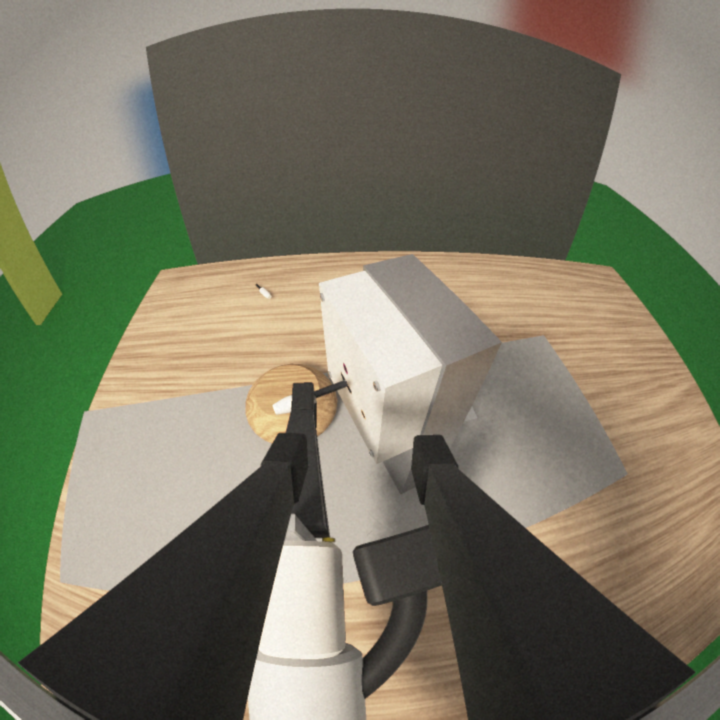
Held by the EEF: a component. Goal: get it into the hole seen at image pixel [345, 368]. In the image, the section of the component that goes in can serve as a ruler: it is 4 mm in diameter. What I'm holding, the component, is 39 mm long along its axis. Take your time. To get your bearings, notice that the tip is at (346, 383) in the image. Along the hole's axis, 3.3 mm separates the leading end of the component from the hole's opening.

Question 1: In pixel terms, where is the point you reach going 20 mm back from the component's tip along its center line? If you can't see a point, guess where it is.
(310, 396)
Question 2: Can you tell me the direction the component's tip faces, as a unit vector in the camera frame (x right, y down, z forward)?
[0.90, -0.33, 0.27]
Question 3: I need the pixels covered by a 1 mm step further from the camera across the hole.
0.4
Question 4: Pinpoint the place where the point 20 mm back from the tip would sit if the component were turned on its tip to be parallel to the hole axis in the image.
(310, 396)
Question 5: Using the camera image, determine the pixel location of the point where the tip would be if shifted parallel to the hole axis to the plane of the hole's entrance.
(352, 380)
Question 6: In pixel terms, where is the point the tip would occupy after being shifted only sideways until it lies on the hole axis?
(339, 370)
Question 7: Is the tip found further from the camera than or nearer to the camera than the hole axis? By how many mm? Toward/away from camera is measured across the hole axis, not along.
Can't tell exactly from this view: probably between 12 mm nearer and 2 mm nearer. I'd look again from closer, or from another side.
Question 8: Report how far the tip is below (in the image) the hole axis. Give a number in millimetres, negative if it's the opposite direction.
+7
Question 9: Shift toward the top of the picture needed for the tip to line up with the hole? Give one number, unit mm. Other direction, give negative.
+7
